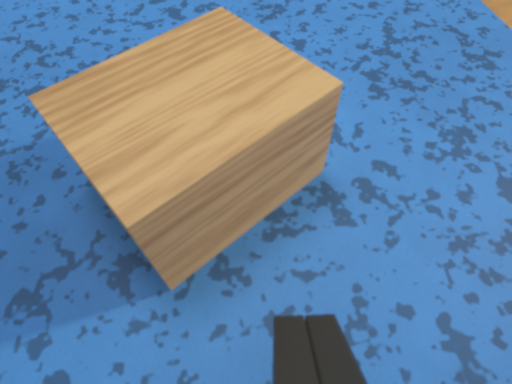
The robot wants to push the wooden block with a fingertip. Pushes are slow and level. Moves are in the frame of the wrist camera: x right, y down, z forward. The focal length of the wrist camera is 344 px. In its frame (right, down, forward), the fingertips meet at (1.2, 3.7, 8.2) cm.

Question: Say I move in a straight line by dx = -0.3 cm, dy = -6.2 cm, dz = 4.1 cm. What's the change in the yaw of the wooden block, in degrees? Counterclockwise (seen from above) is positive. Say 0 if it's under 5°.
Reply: 23

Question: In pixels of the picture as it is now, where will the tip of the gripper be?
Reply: (279, 123)
